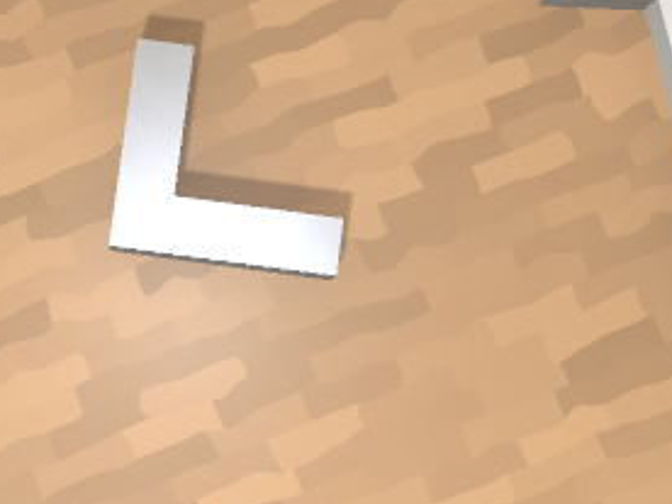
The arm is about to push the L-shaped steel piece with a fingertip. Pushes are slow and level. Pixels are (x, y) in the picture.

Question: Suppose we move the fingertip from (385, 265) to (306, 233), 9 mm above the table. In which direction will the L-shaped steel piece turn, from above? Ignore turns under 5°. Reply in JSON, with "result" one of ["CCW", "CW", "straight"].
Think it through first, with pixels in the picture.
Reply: In the picture, it goes mostly left.
The center of mass is at (197, 189).
The push's line passes through the center of mass.
Pushing left, through the center of mass, slides it with almost no turn.
Answer: {"result": "straight"}
